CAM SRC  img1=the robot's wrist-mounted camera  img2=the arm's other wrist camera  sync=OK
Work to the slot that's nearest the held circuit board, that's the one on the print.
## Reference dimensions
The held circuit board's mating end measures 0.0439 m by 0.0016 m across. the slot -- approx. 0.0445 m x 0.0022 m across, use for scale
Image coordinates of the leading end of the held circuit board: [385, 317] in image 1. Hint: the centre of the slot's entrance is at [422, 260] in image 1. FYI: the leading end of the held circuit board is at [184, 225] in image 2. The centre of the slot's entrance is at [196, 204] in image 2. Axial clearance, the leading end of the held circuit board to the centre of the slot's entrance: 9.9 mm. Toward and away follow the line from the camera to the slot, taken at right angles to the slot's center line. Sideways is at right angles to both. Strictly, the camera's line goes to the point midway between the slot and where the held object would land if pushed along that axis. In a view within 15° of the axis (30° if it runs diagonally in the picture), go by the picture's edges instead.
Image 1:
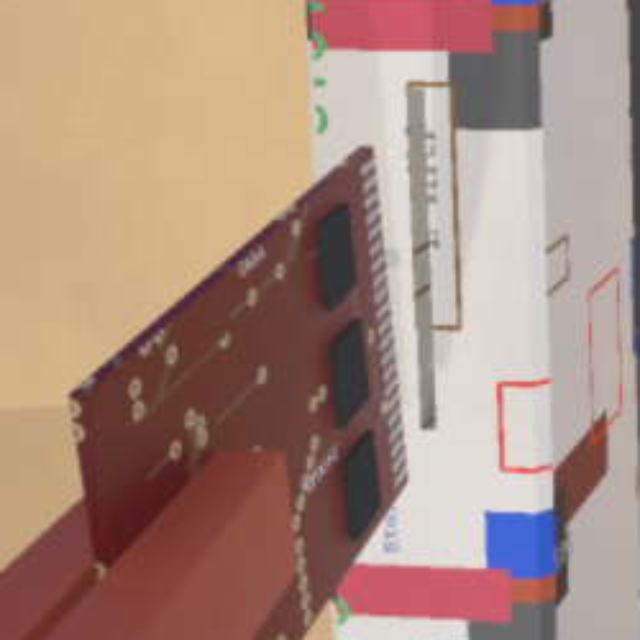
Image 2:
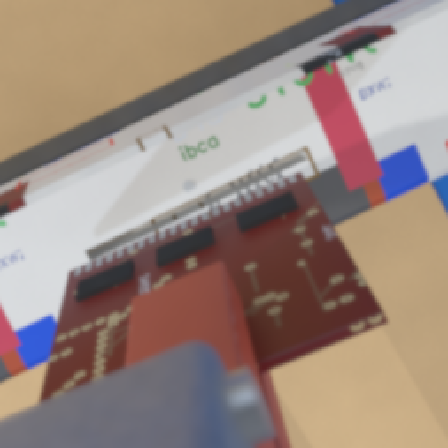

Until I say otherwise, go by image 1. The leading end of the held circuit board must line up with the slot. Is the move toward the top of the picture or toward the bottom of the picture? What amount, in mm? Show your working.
Leading end at [385, 317], slot at [422, 260]
Gap along the axis ≈ 9.9 mm
Pushed straight in, it lands at [424, 289]
Its miss has a component of 25.2 px toward the bottom of the picture
Scale that way ≈ 7.88 px/mm
Offset = 25.2 / 7.88 = 3.2 mm
Final answer: 3.2 mm up
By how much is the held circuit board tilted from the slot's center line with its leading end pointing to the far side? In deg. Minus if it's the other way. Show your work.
Leading end at [385, 317]
20 mm back along its center line: [310, 405]
If it were straight, that would be at [291, 383]
The difference has a component of 0.5 px to the near side
At about 8.68 px/mm, that's 0.5 / 8.68 = 0.1 mm
Its rear end leans asin(0.1 / 20) = 0° that way
Final answer: 0
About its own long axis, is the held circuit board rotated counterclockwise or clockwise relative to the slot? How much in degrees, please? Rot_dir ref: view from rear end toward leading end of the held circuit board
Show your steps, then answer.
Across its leading end, its midline runs from [379, 317] to [392, 317]
Matched to the slot, that would run from [379, 317] to [392, 317]
So it's rolled about 0°
Final answer: 0°
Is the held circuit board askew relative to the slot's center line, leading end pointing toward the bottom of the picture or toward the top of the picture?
Up
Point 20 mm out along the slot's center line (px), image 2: [212, 227]
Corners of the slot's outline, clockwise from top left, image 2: [84, 250], [303, 148], [307, 159], [90, 261]
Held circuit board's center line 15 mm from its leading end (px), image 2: [188, 257]
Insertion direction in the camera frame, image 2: [-0.08, -0.14, 0.99]
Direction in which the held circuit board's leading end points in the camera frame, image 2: [0.00, -0.27, 0.96]
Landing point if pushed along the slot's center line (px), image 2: [178, 214]
